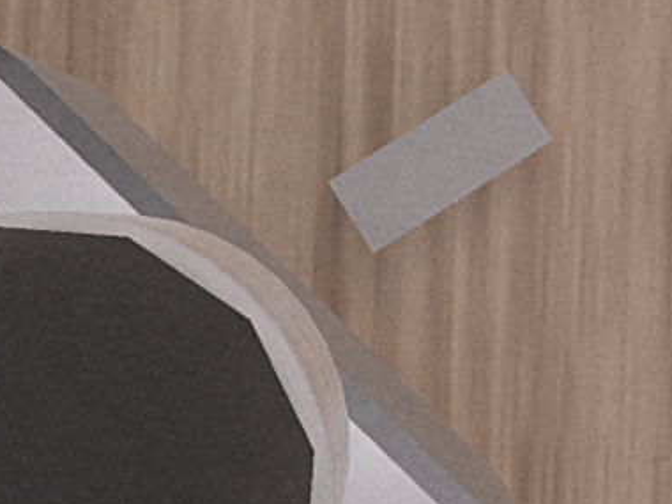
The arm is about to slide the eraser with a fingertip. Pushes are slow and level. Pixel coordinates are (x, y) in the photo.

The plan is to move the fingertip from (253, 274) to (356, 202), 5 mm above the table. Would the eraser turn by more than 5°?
No.
